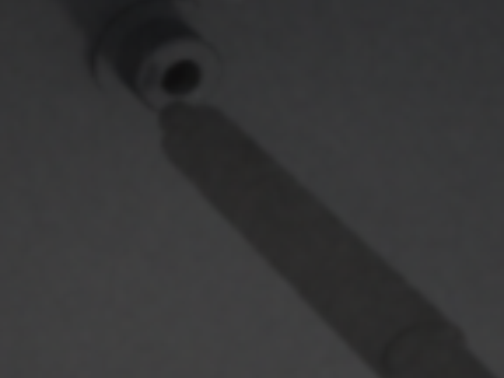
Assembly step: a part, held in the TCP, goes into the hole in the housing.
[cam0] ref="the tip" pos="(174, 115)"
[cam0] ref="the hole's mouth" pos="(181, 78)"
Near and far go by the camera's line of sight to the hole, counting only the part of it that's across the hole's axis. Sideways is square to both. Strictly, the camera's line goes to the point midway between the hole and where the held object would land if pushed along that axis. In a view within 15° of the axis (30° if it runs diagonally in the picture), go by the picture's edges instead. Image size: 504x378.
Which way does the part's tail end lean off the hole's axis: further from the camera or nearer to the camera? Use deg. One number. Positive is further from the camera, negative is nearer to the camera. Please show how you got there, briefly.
If it were straight, the part would be seen about 36° from end-on
It's seen about 35° from end-on
Its tail end leans 36 - 35 = 1° nearer to the camera, so its tip points further from the camera
Answer: -1
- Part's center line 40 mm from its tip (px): (399, 334)
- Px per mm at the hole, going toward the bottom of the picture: 10.8
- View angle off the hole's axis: 35°
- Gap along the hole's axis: 2.8 mm
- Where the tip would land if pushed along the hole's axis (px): (162, 103)
